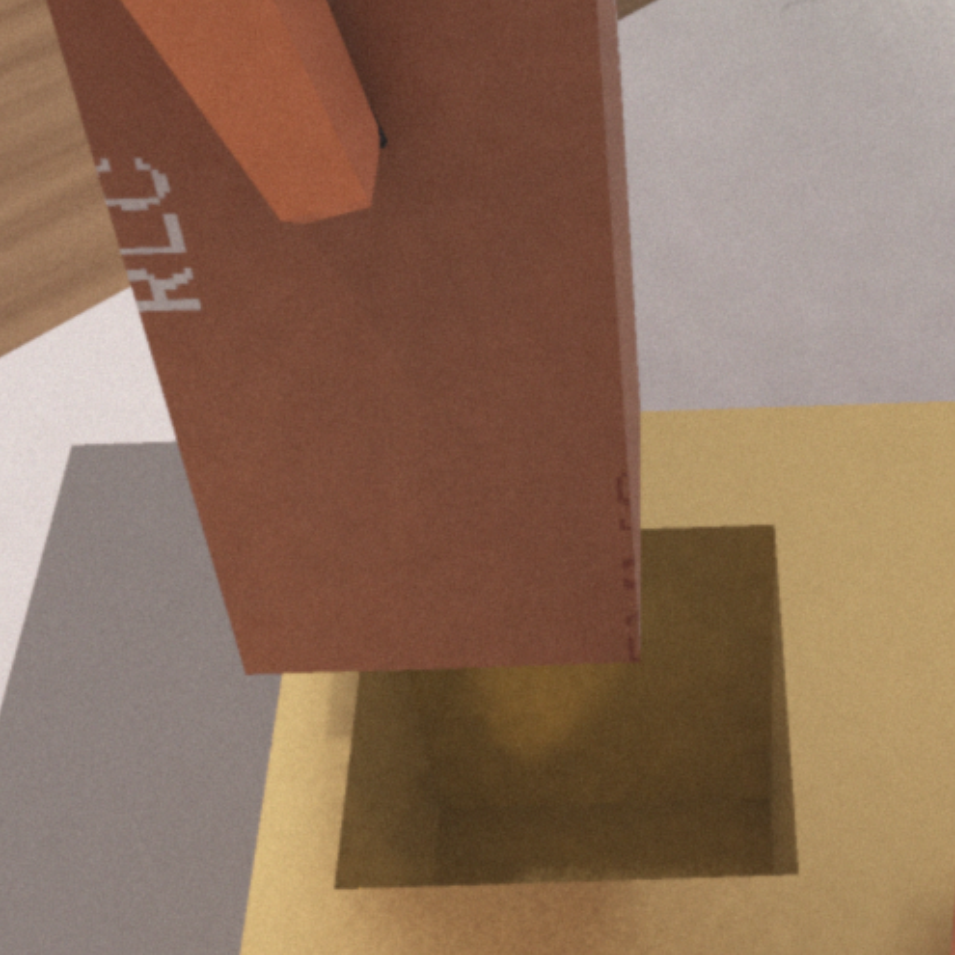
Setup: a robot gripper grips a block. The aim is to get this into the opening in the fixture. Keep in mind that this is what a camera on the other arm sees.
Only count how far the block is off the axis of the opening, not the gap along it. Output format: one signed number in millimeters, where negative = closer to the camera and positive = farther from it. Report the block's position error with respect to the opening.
7.0

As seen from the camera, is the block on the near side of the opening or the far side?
far

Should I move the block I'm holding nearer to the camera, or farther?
I should move it nearer.

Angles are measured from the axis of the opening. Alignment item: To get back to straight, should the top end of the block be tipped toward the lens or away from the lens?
The top end should be tipped 5° toward the lens.

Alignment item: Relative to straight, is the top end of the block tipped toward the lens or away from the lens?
The top end is tipped 5° away from the lens.

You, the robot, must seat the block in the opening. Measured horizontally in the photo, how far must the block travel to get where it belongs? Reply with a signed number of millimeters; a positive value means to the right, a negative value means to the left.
+6.4 mm
